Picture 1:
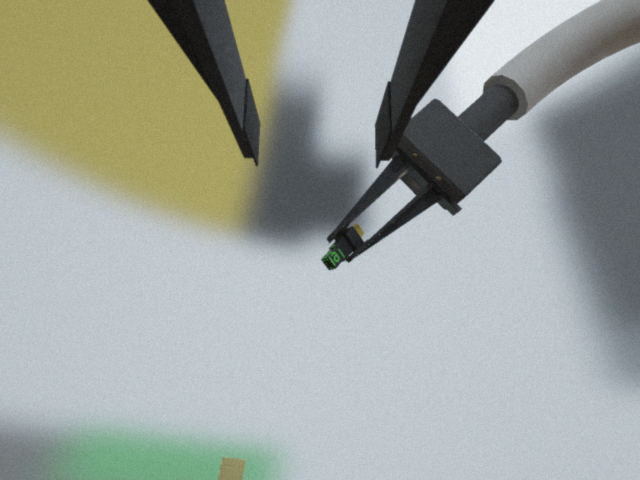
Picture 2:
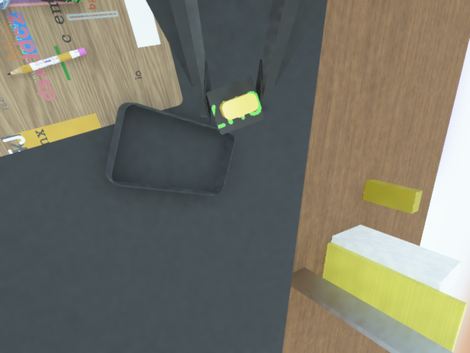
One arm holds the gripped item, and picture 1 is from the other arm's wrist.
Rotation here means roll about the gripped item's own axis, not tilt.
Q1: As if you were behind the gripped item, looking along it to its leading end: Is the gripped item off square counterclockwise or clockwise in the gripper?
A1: Counterclockwise

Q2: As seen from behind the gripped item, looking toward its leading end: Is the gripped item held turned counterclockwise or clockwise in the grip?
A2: Counterclockwise

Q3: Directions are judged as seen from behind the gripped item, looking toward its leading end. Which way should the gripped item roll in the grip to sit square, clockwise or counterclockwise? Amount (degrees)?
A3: 20° clockwise

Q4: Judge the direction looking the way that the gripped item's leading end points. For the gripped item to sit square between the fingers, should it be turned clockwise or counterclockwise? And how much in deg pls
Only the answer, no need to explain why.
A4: 20° clockwise
